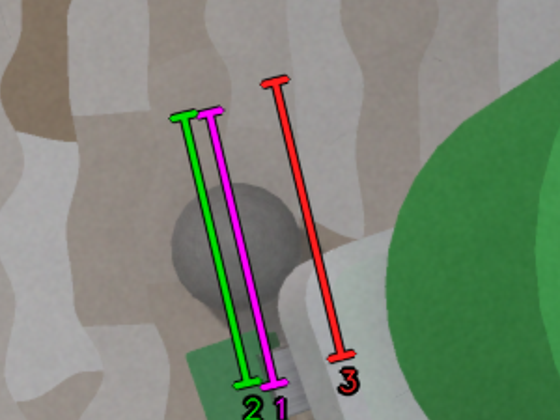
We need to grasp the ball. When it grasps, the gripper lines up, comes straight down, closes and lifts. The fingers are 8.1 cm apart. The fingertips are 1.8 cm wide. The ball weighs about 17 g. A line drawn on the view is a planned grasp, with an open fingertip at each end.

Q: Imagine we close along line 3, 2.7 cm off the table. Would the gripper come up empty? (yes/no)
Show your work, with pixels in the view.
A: Open fingertips: (275, 81) and (341, 356)
Way in: clear.
The fingers overlap it by 0.7 cm from their tips.
They meet a corner or a slope.
That's too steep for friction to hold.
Answer: yes
